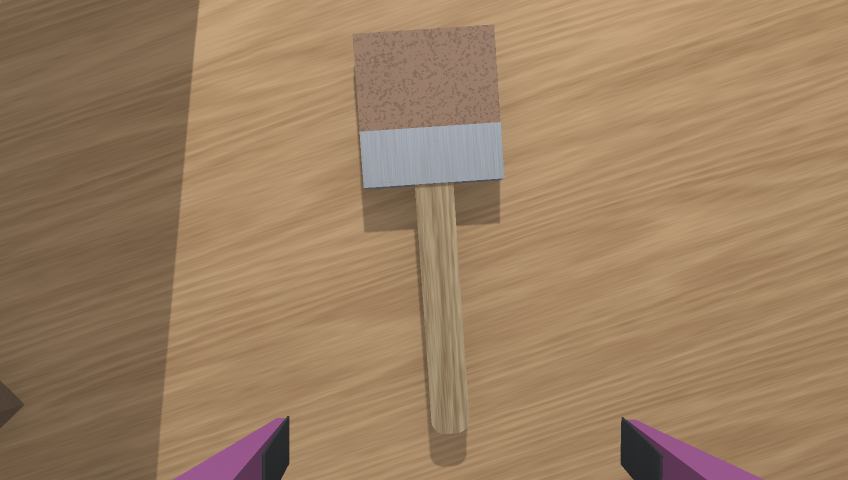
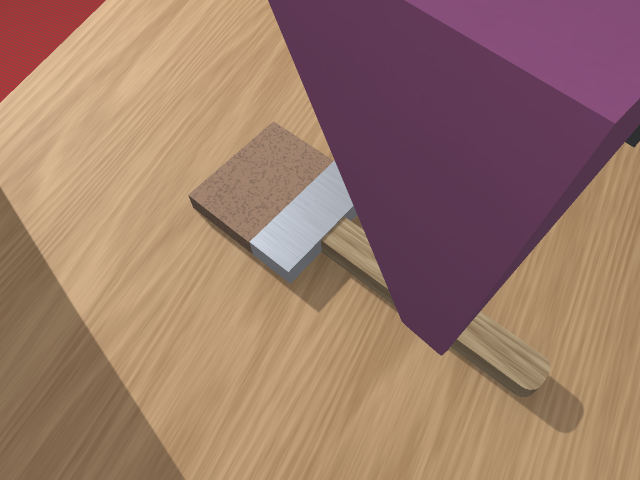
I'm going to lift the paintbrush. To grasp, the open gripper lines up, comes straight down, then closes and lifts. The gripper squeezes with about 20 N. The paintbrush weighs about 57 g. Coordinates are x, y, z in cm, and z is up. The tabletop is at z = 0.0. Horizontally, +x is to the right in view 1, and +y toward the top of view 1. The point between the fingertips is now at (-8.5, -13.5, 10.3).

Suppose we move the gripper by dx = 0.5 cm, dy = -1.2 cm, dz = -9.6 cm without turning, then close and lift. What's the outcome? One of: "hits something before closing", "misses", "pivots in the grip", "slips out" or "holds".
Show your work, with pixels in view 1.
Open fingertips: (348, 380) and (551, 381)
Their height above the table: 0.7 cm
Way in: clear.
The fingers overlap it by 0.5 cm from their tips.
Width at the pads: 1.8 cm
Once gripped, the pads press on it about 5° from head-on.
Weight: about 57 g
Center of mass: (433, 179), 9.8 cm horizontally from the middle of where it's gripped
The pads can hold that.
Answer: holds
